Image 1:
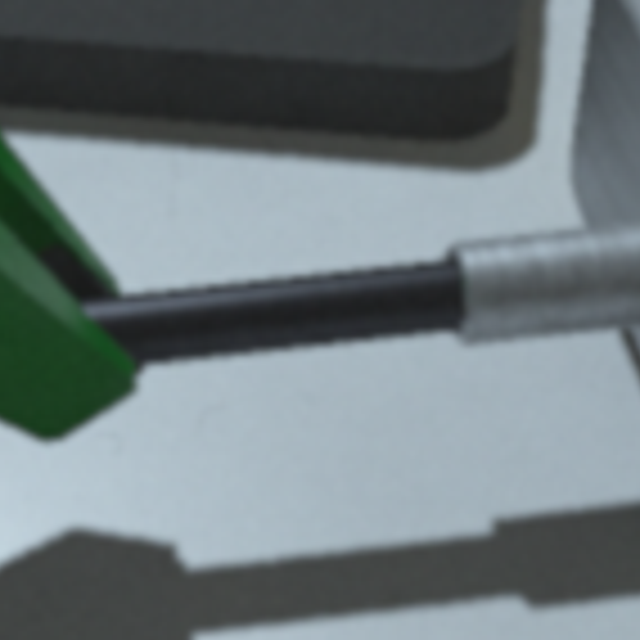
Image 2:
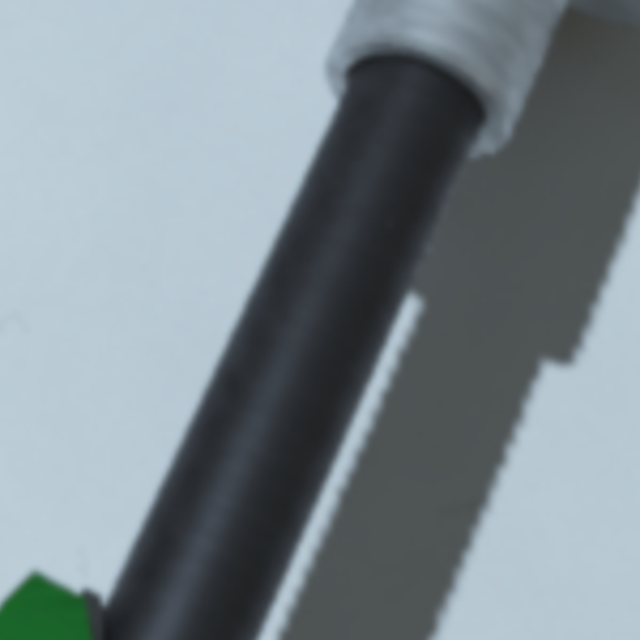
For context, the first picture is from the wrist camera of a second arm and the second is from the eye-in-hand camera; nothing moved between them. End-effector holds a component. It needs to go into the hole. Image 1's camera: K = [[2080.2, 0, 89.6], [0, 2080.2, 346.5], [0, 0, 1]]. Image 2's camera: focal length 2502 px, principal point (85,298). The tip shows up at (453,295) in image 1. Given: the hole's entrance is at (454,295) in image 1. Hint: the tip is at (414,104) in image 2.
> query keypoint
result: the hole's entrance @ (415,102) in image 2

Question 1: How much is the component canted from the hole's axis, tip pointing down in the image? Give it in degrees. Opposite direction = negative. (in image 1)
0
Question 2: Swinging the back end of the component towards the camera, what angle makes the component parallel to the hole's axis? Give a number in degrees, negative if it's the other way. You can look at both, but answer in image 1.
0
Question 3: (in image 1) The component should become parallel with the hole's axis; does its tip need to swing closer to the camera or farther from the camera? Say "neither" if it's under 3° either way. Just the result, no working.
neither
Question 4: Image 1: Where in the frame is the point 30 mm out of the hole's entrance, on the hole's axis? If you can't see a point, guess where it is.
(188,325)
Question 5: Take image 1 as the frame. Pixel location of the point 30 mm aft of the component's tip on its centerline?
(186,324)
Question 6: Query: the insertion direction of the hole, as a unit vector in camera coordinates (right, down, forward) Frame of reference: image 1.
[0.99, -0.11, 0.05]
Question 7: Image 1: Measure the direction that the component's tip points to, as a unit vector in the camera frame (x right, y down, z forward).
[0.99, -0.11, 0.05]
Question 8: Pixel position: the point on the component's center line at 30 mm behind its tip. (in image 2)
(219,538)
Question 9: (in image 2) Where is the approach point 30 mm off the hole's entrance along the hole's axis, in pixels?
(222,537)
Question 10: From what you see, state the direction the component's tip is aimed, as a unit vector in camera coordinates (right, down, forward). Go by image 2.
[0.41, -0.81, 0.42]
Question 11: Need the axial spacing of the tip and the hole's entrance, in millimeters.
0 mm
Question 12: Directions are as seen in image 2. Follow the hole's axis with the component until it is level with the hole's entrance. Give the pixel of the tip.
(415,102)
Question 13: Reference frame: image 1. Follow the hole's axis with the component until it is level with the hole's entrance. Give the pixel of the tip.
(454,295)
